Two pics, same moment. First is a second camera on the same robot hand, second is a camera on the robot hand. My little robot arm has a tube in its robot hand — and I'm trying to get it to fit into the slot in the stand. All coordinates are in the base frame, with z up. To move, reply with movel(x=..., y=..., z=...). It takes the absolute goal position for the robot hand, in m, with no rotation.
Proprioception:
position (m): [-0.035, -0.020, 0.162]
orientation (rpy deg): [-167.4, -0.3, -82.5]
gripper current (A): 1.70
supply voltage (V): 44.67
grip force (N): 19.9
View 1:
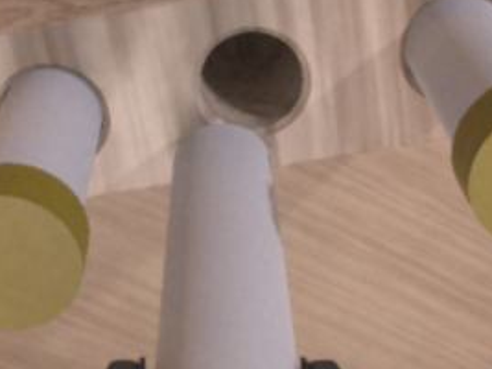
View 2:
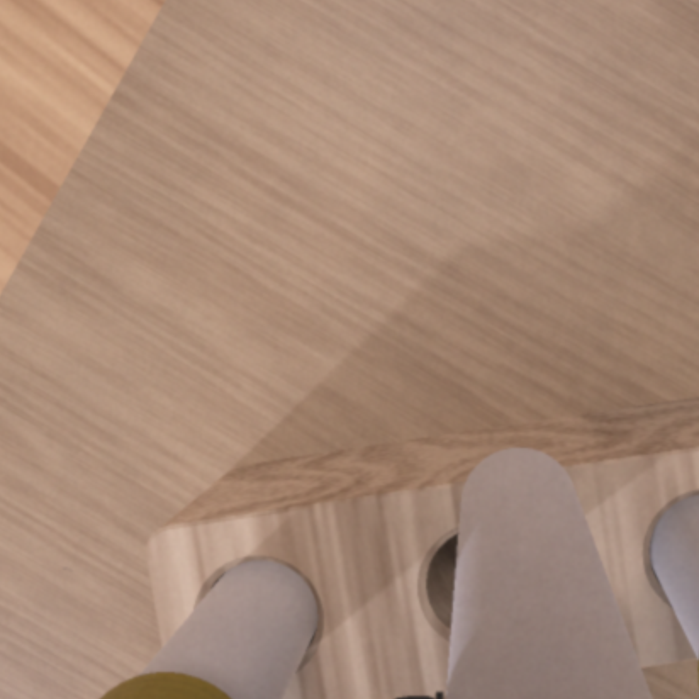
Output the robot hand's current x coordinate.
-0.035
